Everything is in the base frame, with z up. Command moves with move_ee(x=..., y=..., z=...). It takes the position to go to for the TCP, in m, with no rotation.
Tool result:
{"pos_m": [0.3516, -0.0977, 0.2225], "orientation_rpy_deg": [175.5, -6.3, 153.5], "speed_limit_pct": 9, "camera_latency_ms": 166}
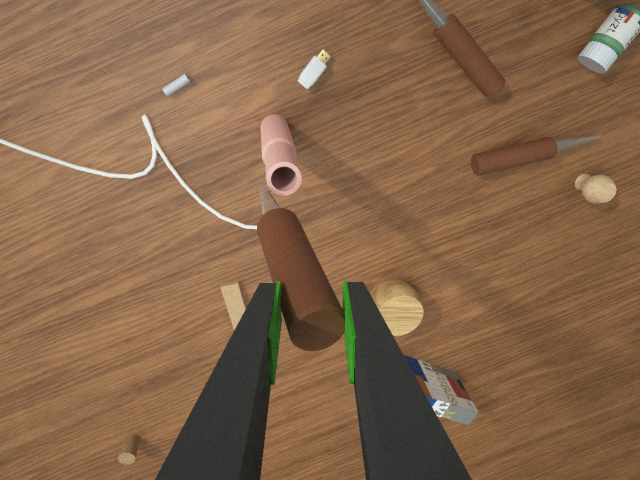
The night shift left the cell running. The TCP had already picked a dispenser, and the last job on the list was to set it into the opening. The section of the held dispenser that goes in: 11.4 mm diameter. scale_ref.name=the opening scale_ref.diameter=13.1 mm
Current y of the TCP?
-0.0977 m
